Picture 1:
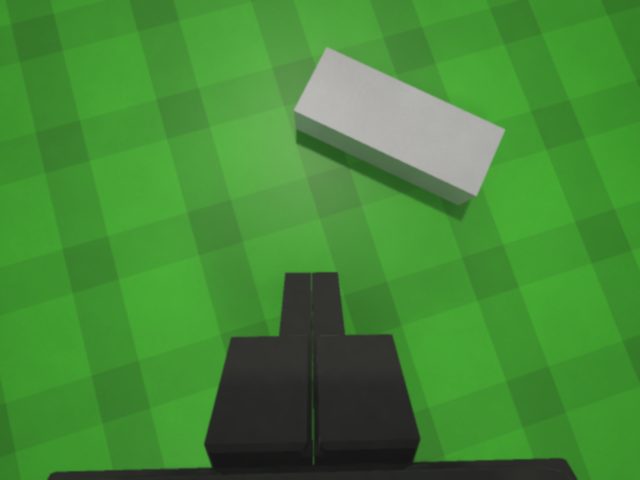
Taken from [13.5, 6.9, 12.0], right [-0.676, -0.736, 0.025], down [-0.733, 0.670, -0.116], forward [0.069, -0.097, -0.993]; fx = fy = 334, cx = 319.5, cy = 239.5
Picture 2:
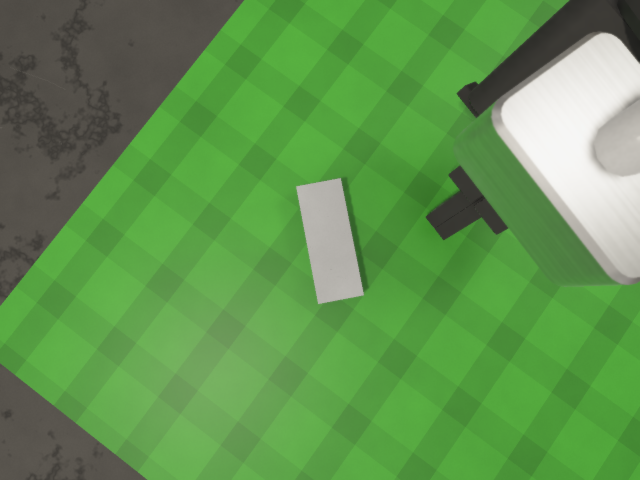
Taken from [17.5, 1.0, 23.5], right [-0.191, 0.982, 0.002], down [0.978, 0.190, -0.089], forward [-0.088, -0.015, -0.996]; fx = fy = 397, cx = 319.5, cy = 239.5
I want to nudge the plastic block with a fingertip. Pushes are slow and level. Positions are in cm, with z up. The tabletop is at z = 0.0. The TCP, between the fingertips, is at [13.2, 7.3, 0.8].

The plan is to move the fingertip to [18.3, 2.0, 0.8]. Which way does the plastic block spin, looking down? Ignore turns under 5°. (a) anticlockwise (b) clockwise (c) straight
b

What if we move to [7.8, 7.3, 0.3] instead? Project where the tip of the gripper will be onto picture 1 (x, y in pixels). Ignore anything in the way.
[420, 412]

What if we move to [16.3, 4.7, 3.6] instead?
[305, 142]

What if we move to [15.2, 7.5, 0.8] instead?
[264, 252]
